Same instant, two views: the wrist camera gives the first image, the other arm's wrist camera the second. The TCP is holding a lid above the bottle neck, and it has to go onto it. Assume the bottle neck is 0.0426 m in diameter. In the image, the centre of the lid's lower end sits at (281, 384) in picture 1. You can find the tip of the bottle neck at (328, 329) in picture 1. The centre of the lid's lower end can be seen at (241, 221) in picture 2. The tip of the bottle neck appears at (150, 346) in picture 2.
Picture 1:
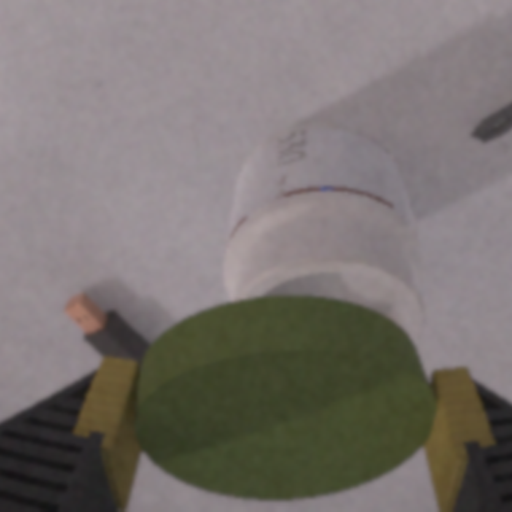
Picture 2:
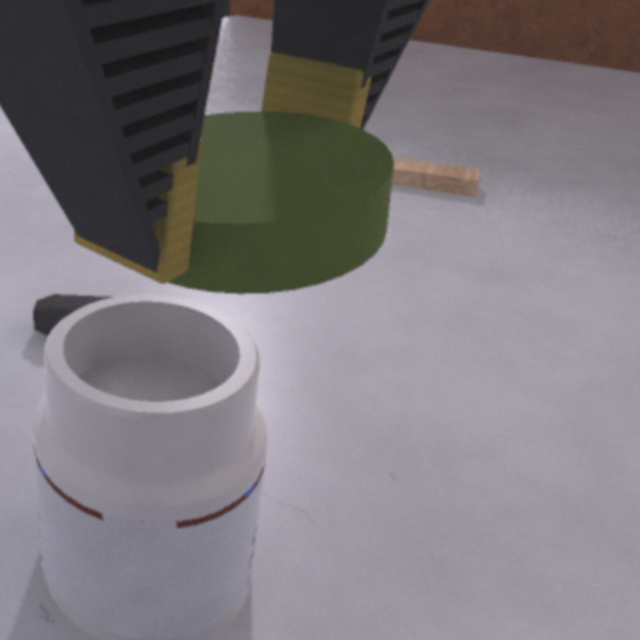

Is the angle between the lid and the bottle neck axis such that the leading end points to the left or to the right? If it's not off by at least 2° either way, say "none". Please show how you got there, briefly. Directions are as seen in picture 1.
Leading end at (281, 384)
10 mm back along its center line: (286, 428)
If it were straight, that would be at (280, 427)
The difference has a component of 6.0 px to the right
At about 6.33 px/mm, that's 6.0 / 6.33 = 0.9 mm
Its back end leans asin(0.9 / 10) = 5° that way, so its leading end points to the left
Answer: left
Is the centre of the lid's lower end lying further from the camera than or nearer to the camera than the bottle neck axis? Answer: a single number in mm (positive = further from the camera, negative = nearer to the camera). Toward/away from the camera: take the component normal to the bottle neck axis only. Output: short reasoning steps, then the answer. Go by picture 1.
Picture 1: leading end at (281, 384), bottle neck at (328, 329)
Picture 2: leading end at (241, 221), bottle neck at (150, 346)
Let g be the gap along the axis, d the offset away from picture 1's camera, and s the offset to the right in picture 1
s ≈ -9.0 mm
In picture 1 it looks 10.1 mm out along the axis: 0.71 g + 0.71 d + 0.03 s = 10.1
In picture 2 it looks 15.7 mm across the axis (right is positive): -0.82 d - 0.58 s = 15.7
Solving: g = 27.4 mm, d = -12.8 mm
Answer: -12.8
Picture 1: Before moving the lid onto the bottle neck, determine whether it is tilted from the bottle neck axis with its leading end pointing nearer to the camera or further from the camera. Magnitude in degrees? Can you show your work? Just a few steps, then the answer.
If it were straight, the lid would be seen about 50° from end-on
It's seen about 52° from end-on
Its back end leans 52 - 50 = 2° further from the camera, so its leading end points nearer to the camera
Answer: nearer, 2°
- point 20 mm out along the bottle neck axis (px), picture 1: (332, 395)
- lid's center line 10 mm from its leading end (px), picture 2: (241, 170)
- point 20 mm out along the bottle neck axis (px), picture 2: (152, 256)
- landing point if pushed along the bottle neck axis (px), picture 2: (230, 349)
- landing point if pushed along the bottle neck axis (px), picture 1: (284, 288)
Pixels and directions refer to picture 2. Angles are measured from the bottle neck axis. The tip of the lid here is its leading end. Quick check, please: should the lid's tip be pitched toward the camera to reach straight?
Yes
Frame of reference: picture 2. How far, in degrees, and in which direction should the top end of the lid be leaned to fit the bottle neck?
5° to the right
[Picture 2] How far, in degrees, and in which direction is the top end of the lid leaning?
5° to the left
